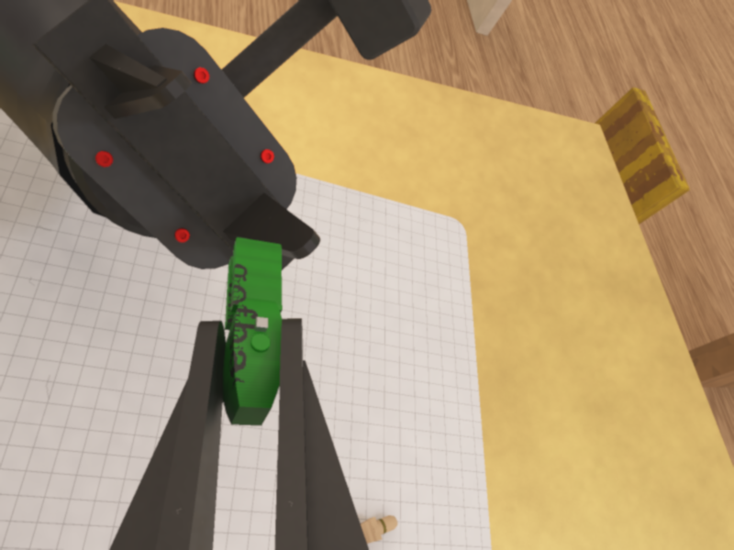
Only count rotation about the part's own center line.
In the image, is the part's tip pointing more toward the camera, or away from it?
away

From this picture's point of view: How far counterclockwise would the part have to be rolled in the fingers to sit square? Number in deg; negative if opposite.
17.8

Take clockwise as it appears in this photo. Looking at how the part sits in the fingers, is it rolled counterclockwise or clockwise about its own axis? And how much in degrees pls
clockwise, 17.8 deg

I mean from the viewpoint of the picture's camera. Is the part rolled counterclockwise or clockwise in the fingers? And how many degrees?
clockwise, 17.8 deg

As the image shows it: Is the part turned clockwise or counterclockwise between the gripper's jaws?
clockwise
